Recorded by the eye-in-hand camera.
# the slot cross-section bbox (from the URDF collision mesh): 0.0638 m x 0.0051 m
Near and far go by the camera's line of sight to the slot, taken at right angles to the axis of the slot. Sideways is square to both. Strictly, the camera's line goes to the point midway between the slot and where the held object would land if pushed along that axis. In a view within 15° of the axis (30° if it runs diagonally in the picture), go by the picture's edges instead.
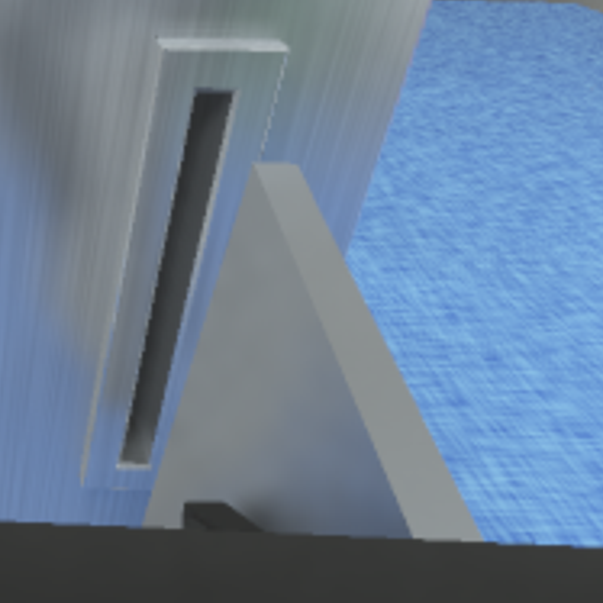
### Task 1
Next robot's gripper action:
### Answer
Swing the held plate's back end 7° to the right and 5° nearer to the camera, pivoting on its leading end. Then push it straight in.
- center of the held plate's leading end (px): (204, 376)
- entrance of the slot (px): (170, 304)
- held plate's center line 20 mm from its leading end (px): (232, 485)
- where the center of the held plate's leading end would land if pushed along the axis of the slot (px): (169, 304)
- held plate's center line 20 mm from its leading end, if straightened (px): (249, 469)
